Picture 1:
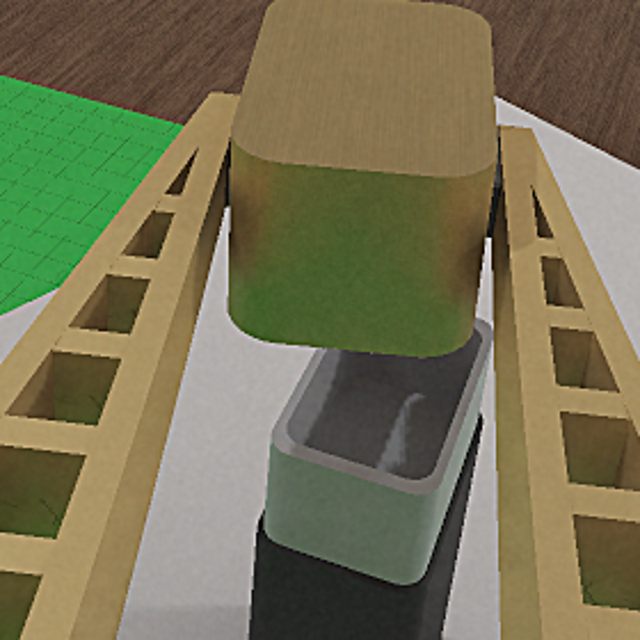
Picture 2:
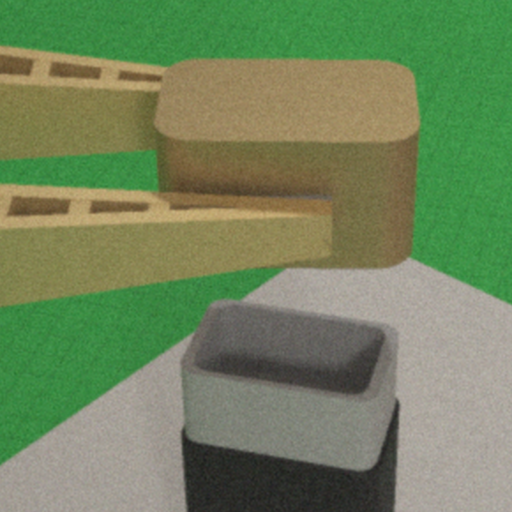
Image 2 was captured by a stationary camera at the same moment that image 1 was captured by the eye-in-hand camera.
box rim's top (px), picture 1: [389, 380]
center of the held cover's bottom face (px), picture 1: [358, 241]
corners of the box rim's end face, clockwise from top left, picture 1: [352, 282], [498, 323], [434, 501], [263, 446]
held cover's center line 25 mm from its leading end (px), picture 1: [371, 74]
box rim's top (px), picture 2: [290, 348]
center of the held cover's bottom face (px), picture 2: [287, 223]
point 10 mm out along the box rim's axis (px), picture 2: [290, 305]
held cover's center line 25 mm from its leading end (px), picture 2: [287, 99]
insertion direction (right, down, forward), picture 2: [0.01, 0.79, 0.61]
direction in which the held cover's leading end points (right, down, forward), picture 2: [-0.01, 0.81, 0.59]
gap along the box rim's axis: 24 mm
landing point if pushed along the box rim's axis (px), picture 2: [289, 326]
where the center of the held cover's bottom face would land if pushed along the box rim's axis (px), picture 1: [342, 376]

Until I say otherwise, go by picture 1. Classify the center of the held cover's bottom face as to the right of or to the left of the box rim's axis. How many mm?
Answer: left, 7 mm

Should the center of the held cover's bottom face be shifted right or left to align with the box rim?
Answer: right

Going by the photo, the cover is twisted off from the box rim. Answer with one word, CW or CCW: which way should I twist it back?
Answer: CW

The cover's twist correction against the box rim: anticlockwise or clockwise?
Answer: The twist correction is clockwise.

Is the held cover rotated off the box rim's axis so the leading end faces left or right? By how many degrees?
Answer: right, 2 degrees

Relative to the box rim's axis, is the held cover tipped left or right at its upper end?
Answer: left

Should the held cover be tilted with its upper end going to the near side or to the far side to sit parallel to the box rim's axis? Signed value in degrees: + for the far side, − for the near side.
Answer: -1

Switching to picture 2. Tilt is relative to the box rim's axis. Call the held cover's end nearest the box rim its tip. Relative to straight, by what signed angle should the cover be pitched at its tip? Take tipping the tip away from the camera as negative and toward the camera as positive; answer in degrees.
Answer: -2°

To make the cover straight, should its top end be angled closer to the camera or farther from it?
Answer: It should be angled closer to the camera.
